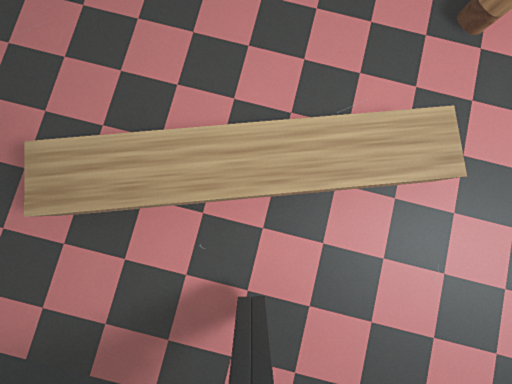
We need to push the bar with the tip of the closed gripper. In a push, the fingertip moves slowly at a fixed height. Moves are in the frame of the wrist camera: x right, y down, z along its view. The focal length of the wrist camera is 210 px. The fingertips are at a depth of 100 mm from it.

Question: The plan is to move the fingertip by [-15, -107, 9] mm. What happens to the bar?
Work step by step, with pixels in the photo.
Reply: The push goes from [251, 307] to [222, 92].
In the photo, it goes mostly up.
The center of mass is at [248, 163].
The push's line passes left of the center of mass.
Pushing up, left of the center of mass, turns it clockwise.
Answer: It slides, and turns clockwise by about 25° (seen from above).

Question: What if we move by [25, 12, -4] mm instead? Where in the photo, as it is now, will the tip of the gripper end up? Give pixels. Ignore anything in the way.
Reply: [306, 338]

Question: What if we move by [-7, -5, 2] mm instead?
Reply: [237, 294]

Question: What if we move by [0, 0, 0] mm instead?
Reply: [251, 306]
